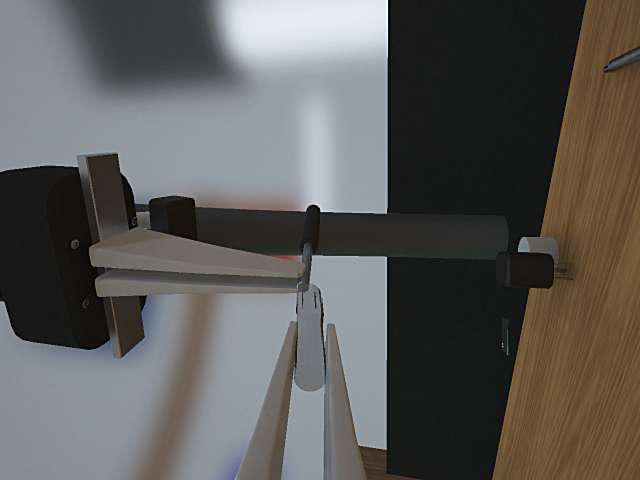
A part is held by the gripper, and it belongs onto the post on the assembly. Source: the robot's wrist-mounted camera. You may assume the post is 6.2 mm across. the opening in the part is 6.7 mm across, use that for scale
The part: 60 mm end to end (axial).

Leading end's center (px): (308, 294)
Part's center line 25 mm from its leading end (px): (309, 321)
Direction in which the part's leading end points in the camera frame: [-0.06, -0.28, 0.96]
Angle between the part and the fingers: 3°
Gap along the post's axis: 6.3 mm
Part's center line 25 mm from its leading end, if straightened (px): (306, 322)
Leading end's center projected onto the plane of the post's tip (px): (309, 288)
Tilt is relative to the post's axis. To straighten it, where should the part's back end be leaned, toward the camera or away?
It should be leaned away from the camera.
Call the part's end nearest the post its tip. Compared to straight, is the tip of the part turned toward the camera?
No
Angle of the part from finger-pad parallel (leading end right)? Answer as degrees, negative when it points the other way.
-3
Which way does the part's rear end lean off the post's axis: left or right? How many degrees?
3° right
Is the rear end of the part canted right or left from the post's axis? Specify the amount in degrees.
3° right
